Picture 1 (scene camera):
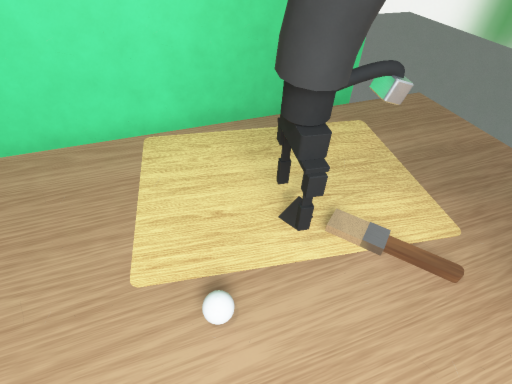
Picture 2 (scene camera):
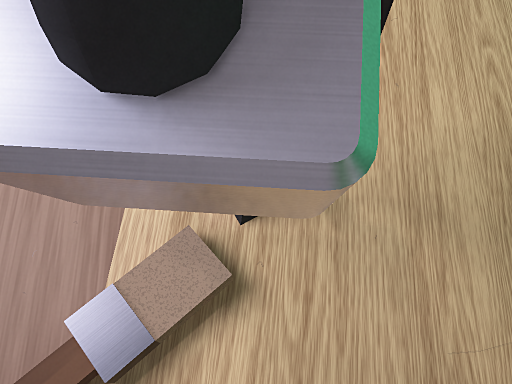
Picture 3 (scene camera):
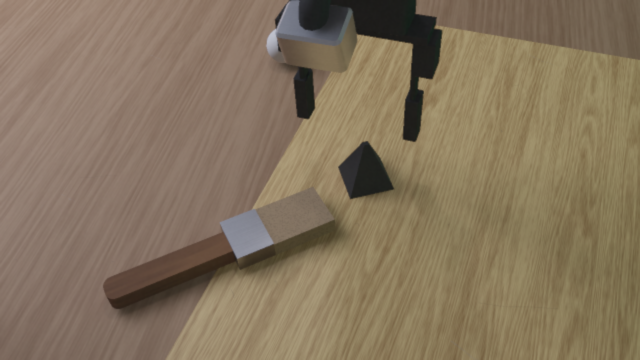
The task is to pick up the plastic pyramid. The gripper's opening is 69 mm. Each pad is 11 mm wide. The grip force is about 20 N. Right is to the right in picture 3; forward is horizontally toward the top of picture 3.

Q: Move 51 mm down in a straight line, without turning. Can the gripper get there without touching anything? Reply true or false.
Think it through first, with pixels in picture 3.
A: Path of the gripper's tip: (357, 123) to (357, 172)
Height above the table: 40 mm to -11 mm
After 41 mm, a finger hits the table at (312, 157).
Answer: false
